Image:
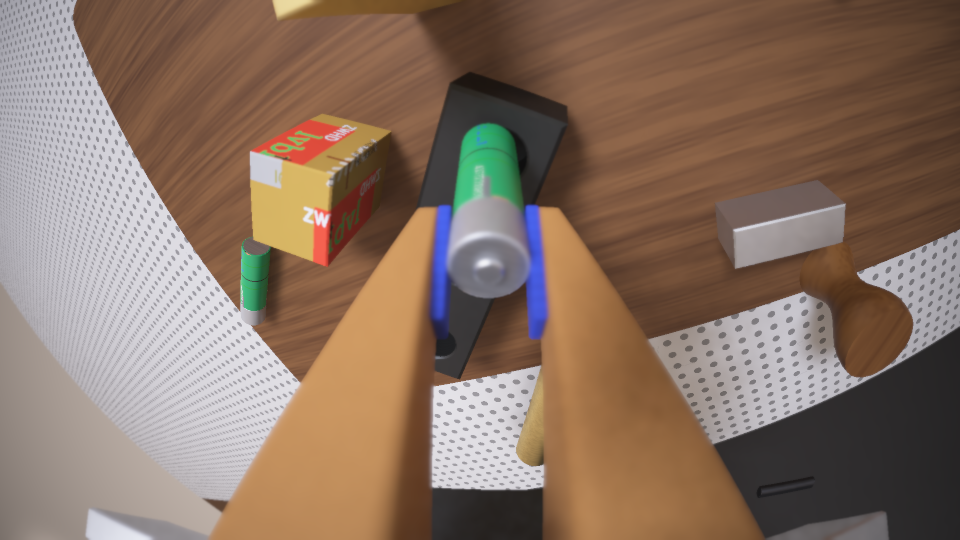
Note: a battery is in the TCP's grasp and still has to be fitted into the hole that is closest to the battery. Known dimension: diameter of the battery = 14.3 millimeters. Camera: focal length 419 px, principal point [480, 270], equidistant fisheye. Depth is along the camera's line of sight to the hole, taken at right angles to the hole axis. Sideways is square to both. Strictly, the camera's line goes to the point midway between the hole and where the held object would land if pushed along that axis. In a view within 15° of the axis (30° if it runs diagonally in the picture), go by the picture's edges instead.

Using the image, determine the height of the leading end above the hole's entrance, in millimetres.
2.7 mm
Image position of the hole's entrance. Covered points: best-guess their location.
[497, 157]
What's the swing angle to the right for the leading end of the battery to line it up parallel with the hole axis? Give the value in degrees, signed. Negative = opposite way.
+12
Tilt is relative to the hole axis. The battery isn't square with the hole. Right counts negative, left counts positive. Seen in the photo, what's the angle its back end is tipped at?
-12°
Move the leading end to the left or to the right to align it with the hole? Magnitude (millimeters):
Right, 3.2 mm
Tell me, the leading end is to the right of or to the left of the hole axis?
Left
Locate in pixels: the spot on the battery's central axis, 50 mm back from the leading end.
[488, 268]
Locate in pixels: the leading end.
[488, 147]
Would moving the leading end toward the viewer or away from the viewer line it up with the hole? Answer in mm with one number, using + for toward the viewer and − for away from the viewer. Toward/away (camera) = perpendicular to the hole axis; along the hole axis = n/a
-2.3
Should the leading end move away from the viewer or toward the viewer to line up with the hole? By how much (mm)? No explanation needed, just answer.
Away, 2.3 mm
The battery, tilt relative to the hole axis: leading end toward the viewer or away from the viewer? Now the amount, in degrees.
Toward, 2°
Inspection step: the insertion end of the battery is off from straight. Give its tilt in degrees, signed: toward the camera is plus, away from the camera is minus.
2°
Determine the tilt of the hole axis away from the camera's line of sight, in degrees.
20°
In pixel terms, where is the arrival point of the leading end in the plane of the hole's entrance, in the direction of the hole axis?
[490, 144]
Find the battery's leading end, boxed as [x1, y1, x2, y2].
[462, 123, 515, 171]
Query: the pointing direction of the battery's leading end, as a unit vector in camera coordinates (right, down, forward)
[0.02, -0.65, 0.76]
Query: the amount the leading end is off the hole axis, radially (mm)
4.0 mm
